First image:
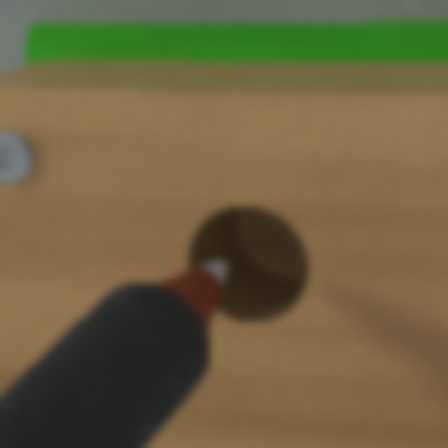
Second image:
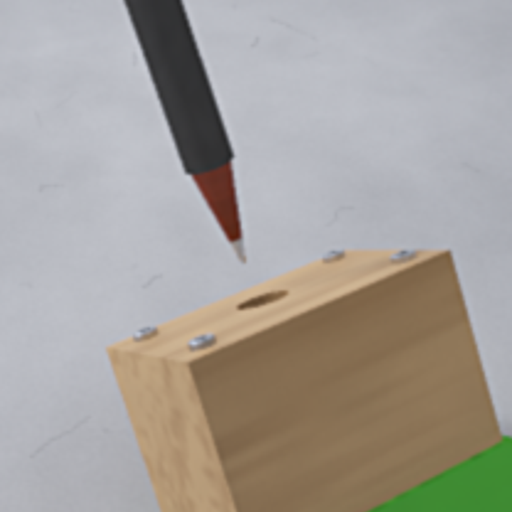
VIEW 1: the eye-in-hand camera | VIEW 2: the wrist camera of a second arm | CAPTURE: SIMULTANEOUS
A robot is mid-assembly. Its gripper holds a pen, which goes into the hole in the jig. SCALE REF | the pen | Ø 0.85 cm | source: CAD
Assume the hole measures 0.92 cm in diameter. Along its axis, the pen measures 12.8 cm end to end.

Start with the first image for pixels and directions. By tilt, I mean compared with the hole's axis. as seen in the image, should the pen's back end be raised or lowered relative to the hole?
it should be raised.
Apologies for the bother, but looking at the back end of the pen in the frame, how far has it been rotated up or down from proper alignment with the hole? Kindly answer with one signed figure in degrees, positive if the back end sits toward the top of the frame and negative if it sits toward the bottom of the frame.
-8°
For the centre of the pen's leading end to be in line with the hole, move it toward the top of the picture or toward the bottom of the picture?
Down
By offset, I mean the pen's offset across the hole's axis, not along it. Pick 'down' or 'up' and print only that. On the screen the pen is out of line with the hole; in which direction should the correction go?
down
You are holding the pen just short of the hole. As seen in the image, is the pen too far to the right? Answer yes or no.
No
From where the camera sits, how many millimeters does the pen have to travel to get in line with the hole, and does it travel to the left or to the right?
1.0 mm, to the right
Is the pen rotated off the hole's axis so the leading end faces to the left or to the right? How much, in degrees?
Right, 6°
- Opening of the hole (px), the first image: (247, 264)
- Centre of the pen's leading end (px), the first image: (219, 266)
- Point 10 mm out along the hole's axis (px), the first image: (226, 284)
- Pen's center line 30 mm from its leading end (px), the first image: (93, 401)
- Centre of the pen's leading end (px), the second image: (243, 263)
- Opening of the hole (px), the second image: (262, 300)
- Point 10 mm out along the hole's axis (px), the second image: (245, 243)
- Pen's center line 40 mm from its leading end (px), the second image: (163, 31)
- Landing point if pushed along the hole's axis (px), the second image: (255, 301)
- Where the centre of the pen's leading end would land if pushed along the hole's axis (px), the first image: (235, 253)
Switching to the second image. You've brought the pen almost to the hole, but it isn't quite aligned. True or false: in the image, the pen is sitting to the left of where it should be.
True
